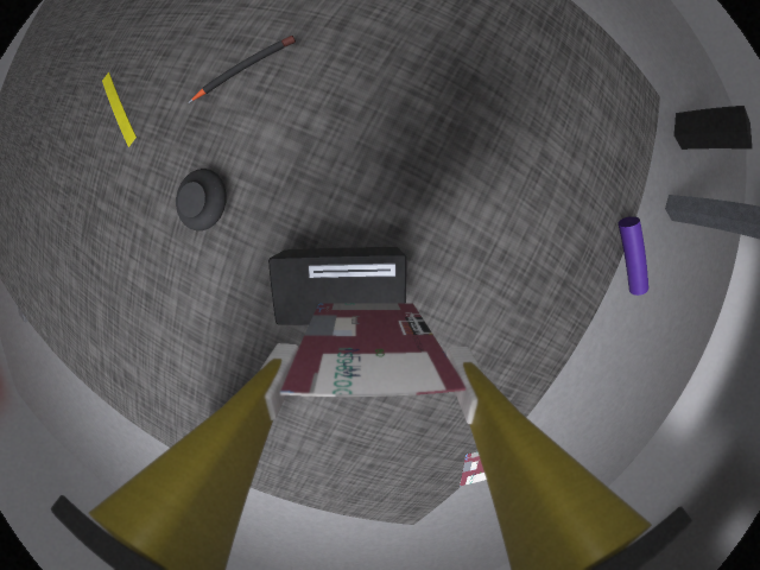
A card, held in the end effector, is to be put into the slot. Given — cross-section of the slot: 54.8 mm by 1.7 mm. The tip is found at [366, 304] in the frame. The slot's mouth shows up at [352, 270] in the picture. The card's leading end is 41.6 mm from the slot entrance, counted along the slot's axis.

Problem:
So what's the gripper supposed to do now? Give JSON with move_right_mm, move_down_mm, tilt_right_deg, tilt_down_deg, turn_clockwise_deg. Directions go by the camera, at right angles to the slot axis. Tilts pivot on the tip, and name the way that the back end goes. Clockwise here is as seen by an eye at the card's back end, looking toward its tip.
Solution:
{"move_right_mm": -9.1, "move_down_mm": -10.3, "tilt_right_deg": -1, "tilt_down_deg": 2, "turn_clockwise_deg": -1}
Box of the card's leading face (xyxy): [321, 303, 410, 304]
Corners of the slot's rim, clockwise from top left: [314, 270], [390, 269], [390, 271], [314, 273]
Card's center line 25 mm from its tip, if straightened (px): [366, 321]
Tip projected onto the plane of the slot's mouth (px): [365, 284]
